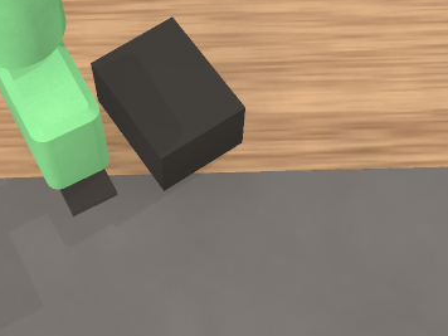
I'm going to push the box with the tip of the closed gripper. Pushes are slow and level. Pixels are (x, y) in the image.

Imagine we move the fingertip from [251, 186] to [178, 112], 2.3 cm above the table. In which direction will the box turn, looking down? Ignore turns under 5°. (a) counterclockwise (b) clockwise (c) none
c
